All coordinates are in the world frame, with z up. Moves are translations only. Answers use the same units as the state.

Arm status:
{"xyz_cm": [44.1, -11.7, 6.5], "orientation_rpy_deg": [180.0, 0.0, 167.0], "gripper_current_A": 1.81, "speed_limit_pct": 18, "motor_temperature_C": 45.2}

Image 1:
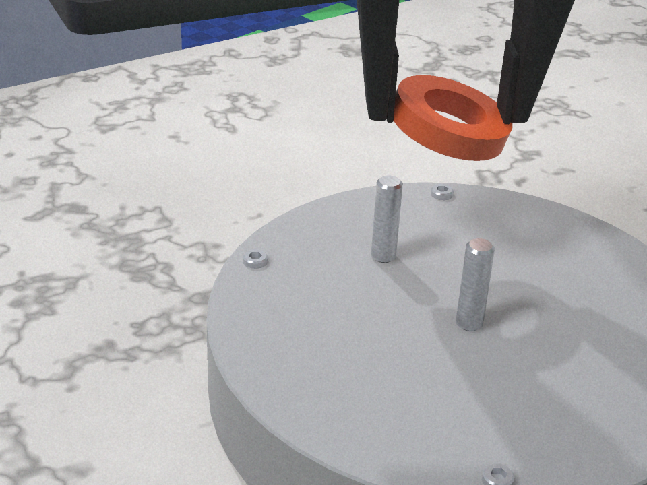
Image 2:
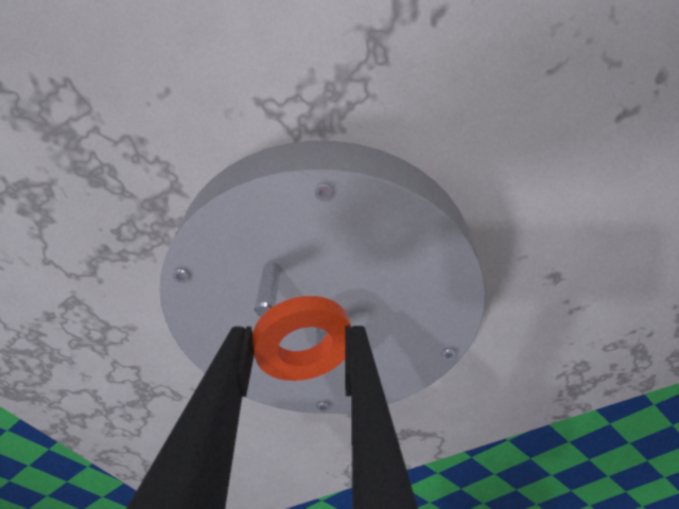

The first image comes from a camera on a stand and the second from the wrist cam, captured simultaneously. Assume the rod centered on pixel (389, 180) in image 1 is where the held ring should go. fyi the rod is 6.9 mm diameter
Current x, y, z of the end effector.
[44.1, -11.7, 6.5]
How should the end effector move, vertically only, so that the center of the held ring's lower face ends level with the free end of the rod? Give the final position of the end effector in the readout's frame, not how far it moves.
[44.1, -11.7, 5.1]
